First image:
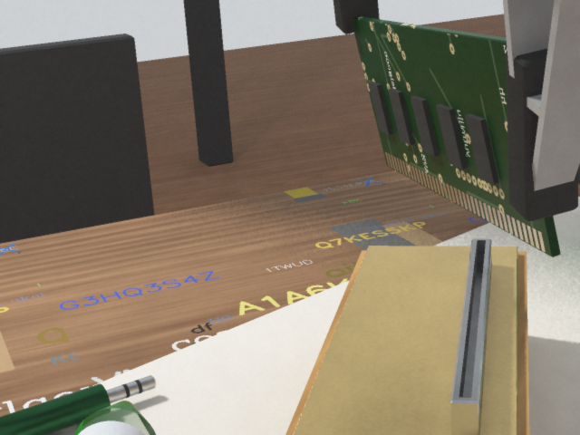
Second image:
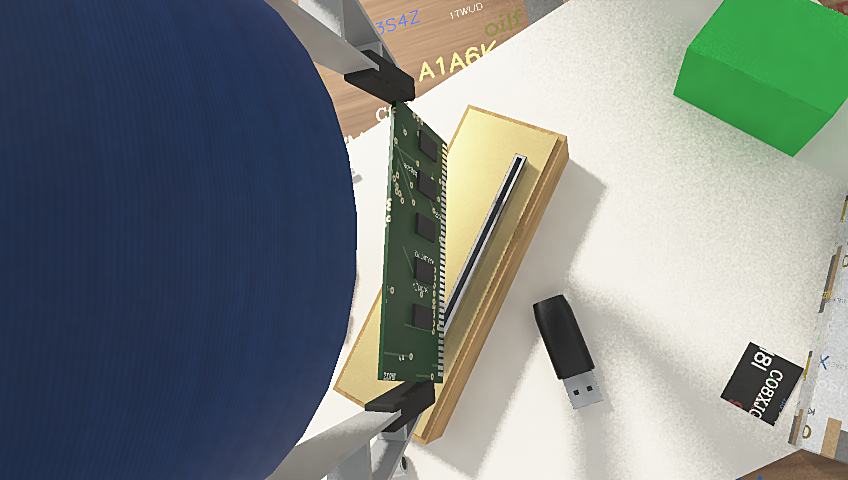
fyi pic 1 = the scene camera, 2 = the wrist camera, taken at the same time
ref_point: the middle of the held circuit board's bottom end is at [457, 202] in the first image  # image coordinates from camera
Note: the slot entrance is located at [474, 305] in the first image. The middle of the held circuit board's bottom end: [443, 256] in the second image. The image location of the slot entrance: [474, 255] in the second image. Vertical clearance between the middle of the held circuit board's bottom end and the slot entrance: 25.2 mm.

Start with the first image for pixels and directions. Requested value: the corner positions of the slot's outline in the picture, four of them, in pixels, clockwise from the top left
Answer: [476, 242], [485, 242], [471, 394], [459, 393]
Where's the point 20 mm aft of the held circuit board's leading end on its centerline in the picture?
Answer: [436, 107]
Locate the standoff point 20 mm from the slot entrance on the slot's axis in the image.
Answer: [473, 216]
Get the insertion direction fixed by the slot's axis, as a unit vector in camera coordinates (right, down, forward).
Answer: [0.07, 0.95, 0.30]
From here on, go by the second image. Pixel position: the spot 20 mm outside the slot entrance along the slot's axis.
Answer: [462, 244]
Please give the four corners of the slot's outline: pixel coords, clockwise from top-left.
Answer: [515, 160], [520, 161], [432, 353], [427, 350]
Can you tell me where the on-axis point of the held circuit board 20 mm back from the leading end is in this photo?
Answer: [415, 241]
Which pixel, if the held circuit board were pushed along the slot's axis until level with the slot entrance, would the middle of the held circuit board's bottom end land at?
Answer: [460, 268]
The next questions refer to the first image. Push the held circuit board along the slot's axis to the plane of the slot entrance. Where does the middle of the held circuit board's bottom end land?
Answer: [460, 317]
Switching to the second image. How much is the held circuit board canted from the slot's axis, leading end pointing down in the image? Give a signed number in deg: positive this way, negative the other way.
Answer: 3.3
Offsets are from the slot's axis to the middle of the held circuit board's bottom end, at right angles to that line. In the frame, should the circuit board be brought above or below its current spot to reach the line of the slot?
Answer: Above
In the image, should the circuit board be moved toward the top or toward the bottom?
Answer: Top
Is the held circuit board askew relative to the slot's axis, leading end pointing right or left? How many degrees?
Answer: 10.5° right
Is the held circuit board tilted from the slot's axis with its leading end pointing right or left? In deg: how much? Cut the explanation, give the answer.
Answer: 10.5° right
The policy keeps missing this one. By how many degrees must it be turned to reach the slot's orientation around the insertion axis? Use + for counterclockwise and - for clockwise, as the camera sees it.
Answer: -26.1°
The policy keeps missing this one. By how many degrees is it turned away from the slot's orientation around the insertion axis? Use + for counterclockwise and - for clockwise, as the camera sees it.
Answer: 26.1°
